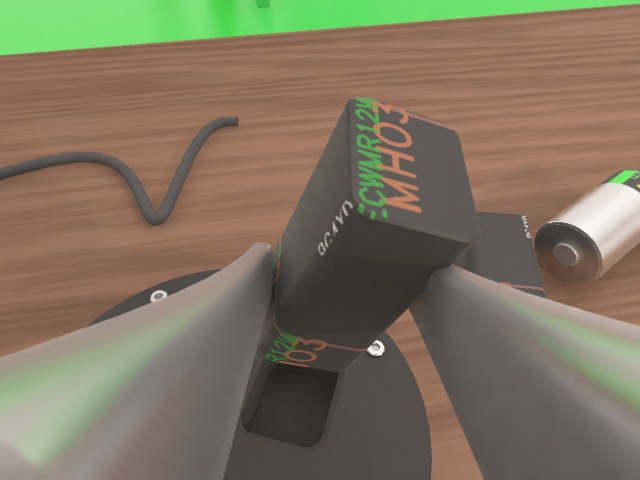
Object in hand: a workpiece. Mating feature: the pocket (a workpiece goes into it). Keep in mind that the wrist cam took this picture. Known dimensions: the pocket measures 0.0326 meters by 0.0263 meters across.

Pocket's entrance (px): (292, 388)
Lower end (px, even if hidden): (307, 313)
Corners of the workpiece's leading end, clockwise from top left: (269, 258), (347, 275), (349, 373), (259, 358)
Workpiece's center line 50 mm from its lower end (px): (391, 191)
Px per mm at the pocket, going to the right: 3.1
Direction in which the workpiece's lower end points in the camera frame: [-0.34, 0.57, 0.75]
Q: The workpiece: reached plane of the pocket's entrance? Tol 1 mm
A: No
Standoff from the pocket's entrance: 39.9 mm
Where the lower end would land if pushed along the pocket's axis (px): (309, 384)
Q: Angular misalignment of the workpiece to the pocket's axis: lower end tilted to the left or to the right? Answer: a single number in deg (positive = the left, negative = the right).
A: 19
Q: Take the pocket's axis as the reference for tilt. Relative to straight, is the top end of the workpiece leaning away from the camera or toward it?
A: It leans 8 degrees toward the camera.
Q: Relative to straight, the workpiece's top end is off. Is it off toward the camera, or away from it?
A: toward
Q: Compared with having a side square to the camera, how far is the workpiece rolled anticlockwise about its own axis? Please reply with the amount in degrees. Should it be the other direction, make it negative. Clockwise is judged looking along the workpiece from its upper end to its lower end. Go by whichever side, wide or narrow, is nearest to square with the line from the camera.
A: 28
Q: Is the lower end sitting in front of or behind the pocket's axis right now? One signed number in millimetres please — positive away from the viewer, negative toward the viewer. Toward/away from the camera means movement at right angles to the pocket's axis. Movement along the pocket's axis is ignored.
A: 1.0
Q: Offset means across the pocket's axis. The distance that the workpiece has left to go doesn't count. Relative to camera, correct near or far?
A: Near
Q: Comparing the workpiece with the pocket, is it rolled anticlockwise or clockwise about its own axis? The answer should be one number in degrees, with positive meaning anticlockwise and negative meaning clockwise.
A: 15
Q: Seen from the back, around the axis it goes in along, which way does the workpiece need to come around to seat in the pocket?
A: Clockwise
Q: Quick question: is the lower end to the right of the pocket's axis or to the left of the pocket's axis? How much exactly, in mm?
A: Right, 5.7 mm
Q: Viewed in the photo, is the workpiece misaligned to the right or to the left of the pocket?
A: Right
